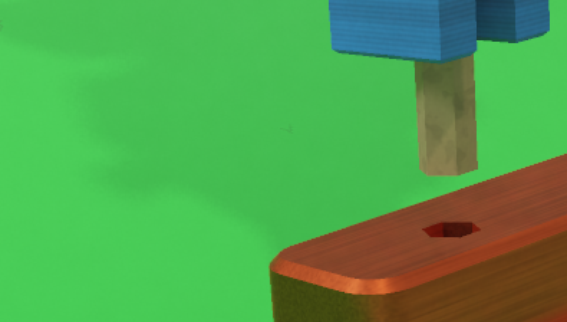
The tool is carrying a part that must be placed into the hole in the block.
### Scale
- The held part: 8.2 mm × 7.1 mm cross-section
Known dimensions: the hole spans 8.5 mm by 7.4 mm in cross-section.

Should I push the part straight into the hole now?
Yes. It's lined up and straight, so guide it straight in.

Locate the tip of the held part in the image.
(448, 169)

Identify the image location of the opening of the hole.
(451, 229)

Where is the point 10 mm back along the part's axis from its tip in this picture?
(445, 99)

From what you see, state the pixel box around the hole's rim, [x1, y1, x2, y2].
[422, 221, 480, 237]

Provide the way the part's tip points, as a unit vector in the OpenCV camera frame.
[0.12, 0.94, 0.31]

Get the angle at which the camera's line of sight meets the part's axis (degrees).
75°

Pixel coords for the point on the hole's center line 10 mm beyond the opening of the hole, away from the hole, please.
(448, 161)

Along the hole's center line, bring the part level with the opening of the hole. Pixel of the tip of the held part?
(451, 229)

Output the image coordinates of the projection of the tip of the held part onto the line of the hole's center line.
(448, 169)

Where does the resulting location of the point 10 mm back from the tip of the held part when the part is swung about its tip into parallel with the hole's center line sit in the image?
(445, 99)
